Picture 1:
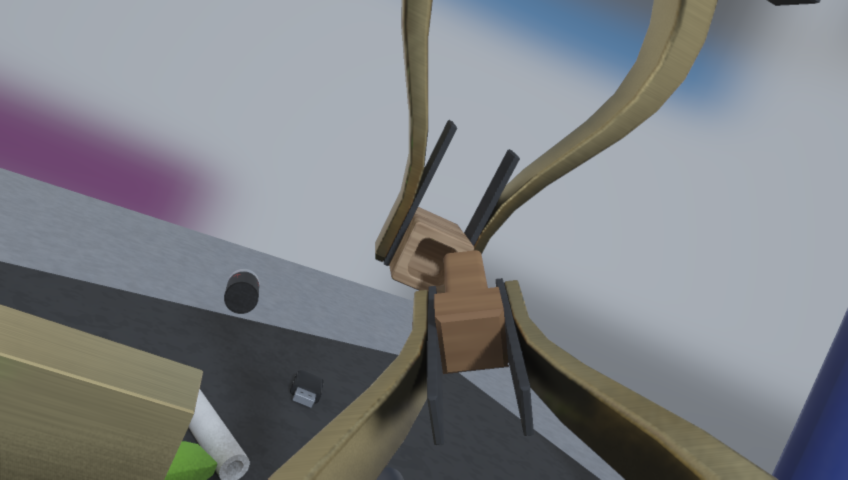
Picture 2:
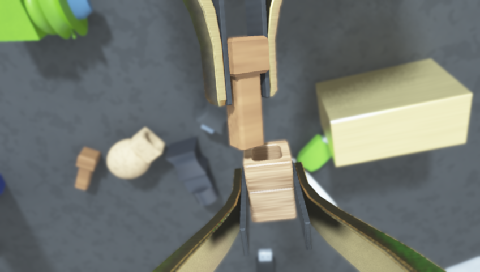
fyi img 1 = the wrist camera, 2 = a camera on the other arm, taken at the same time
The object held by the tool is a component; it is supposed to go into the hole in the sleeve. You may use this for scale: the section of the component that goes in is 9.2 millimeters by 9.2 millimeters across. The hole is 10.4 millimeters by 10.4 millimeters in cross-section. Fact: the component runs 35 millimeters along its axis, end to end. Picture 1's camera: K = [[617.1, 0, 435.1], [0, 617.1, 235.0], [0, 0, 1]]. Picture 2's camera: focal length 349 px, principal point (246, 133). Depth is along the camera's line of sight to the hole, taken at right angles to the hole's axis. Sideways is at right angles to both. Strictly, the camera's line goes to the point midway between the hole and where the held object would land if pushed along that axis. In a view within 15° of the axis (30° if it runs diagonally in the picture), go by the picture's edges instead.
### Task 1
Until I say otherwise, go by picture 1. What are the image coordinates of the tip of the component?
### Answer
(463, 268)
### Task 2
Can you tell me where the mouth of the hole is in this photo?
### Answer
(432, 262)
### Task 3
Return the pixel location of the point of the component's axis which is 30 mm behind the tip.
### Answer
(471, 331)
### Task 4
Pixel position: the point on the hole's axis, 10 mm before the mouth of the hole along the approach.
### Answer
(438, 275)
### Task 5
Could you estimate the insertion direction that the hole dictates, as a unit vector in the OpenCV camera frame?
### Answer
[-0.12, -0.24, 0.96]
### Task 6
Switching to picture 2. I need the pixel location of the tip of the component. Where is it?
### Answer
(246, 144)
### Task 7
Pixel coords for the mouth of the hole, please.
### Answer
(266, 152)
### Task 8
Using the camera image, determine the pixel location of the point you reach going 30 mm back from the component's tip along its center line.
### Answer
(240, 53)
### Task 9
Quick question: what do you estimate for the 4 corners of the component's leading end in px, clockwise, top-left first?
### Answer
(228, 144), (250, 138), (265, 144), (242, 151)
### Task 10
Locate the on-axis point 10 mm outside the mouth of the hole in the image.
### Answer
(263, 126)
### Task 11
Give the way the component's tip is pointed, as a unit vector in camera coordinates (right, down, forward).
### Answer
[0.07, 0.96, 0.28]
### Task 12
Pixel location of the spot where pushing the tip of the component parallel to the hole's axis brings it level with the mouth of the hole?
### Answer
(248, 158)
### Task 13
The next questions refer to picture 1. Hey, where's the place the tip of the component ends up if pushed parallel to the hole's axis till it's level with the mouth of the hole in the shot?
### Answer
(460, 262)
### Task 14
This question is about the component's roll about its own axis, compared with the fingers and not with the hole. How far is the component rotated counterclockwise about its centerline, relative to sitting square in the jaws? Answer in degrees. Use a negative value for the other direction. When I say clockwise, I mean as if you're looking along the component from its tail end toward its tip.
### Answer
0.0
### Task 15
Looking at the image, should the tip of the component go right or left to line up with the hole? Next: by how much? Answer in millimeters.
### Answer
left, 6.1 mm
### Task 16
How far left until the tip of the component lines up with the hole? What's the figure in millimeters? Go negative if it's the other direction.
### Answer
6.1
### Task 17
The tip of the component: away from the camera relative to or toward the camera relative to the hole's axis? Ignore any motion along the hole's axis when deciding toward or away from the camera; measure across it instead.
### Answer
away
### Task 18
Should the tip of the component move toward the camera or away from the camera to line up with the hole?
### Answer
toward
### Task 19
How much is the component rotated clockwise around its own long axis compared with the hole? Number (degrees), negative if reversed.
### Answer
-33.3
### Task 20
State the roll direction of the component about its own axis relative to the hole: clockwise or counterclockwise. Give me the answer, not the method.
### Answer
counterclockwise
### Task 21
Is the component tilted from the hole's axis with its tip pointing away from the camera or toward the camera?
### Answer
toward
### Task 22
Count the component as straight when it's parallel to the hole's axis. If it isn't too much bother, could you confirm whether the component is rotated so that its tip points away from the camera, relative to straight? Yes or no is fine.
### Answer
No
